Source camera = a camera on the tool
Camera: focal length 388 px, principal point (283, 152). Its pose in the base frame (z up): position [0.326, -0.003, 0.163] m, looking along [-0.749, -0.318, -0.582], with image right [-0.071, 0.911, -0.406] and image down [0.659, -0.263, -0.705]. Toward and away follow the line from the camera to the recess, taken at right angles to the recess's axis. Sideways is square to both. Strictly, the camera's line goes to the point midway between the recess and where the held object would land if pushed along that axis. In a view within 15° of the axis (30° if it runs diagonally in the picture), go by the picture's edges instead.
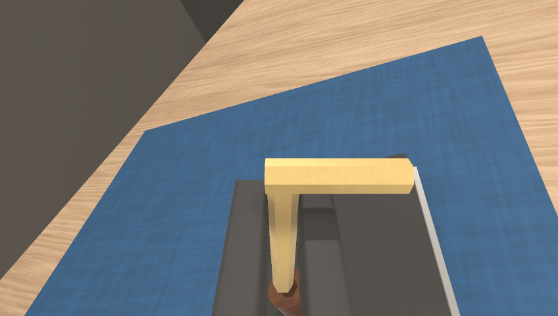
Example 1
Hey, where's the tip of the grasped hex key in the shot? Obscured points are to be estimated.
(283, 284)

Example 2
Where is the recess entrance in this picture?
(287, 287)

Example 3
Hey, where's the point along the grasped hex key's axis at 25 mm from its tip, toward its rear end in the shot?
(283, 262)

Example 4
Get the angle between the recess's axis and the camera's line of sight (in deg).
34.2

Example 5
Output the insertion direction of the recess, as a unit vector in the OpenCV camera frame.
[0.41, 0.64, 0.65]

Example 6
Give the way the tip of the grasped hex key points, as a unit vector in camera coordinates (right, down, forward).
[0.00, 0.58, 0.82]

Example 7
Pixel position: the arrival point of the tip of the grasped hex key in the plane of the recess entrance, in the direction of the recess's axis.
(286, 287)

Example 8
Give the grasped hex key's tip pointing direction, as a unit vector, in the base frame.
[-0.23, -0.41, -0.88]

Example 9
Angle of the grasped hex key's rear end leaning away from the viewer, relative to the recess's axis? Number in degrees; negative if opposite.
-23.2

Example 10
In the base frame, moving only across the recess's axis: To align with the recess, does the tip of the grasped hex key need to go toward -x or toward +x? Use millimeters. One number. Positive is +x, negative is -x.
0.0

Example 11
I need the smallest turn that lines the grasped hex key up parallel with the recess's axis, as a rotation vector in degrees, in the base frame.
[24, -9, -2]

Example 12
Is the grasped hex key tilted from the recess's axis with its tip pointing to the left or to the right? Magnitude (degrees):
11.8° left
